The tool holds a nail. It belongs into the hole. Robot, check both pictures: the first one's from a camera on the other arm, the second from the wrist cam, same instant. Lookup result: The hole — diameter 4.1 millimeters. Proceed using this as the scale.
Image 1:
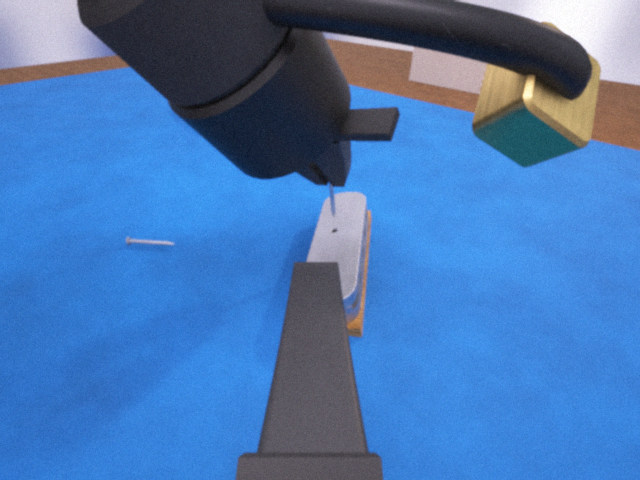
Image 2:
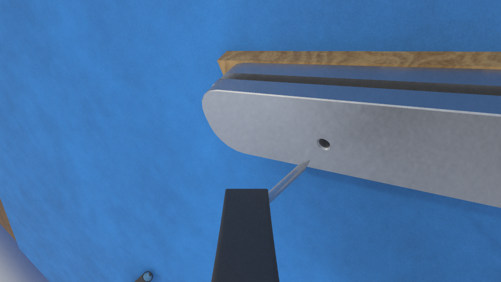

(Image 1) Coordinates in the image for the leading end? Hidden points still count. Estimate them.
(334, 218)

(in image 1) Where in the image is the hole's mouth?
(334, 230)

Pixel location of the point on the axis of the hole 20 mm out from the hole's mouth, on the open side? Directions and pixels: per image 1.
(329, 205)

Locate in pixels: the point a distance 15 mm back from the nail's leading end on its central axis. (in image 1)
(332, 196)

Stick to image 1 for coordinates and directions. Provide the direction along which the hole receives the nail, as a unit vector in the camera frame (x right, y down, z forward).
[0.19, 0.81, 0.56]

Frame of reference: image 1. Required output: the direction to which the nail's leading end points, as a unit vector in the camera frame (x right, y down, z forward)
[0.10, 0.92, 0.39]

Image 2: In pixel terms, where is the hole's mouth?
(323, 144)

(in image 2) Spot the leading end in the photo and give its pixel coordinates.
(309, 160)

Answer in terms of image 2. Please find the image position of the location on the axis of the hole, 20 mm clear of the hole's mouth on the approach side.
(296, 185)

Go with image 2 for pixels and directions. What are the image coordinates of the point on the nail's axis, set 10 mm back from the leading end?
(289, 178)

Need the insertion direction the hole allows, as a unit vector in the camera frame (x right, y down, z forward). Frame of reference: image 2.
[0.53, -0.65, 0.54]

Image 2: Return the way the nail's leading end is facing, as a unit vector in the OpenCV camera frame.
[0.70, -0.56, 0.44]

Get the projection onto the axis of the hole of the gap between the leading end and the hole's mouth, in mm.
9.9

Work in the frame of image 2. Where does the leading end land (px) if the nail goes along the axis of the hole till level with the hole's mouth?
(322, 141)

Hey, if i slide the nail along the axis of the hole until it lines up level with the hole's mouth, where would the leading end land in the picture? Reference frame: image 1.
(336, 229)

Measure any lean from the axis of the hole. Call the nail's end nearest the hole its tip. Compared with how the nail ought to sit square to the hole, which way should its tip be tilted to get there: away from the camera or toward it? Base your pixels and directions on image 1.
Away from the camera

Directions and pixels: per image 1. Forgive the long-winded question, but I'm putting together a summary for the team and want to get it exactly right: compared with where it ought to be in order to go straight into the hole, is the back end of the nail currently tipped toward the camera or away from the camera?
Away

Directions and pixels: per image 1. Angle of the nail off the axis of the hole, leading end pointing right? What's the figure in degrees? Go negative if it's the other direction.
-6

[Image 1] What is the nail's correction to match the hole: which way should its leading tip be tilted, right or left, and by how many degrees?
Right, 6 degrees
